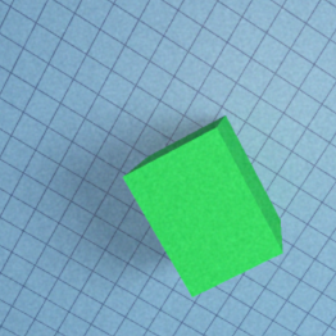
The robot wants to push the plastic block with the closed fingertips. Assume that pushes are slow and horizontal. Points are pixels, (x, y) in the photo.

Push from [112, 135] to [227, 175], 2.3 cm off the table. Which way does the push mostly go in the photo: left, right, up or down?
right

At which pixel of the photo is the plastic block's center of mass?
[210, 200]

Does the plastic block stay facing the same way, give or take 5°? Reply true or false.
false
